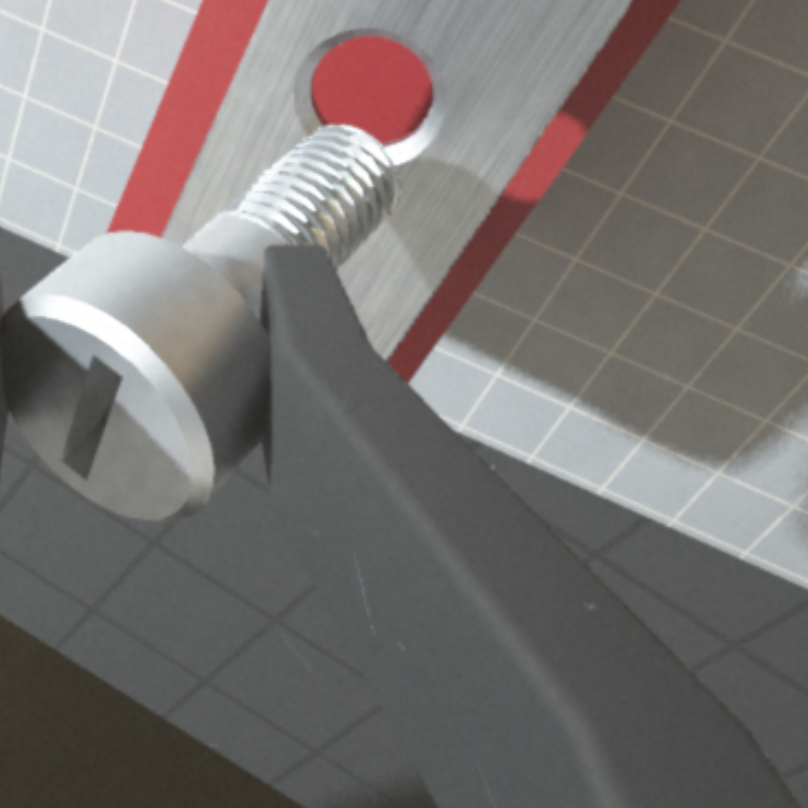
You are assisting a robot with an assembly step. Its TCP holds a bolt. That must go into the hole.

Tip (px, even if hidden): (350, 174)
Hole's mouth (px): (368, 100)
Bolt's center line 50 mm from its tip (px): (132, 381)
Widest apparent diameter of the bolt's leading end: 105 px
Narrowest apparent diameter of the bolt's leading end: 81 px
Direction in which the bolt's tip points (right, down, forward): [0.61, -0.54, 0.58]
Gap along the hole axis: 12.8 mm
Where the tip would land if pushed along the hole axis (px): (366, 132)
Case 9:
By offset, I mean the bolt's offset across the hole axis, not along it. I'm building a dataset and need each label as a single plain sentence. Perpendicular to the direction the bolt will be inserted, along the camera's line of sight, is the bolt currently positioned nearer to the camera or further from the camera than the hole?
It is positioned further from the camera.
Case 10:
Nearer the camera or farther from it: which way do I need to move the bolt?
Nearer the camera.
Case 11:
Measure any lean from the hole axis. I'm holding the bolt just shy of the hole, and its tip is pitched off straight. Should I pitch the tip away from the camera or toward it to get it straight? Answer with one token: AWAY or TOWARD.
AWAY
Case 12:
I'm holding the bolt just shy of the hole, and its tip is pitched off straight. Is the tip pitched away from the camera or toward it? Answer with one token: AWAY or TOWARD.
TOWARD
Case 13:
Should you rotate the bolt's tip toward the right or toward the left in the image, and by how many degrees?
Toward the left, 17°
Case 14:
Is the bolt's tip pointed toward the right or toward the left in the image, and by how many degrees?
Toward the right, 17°
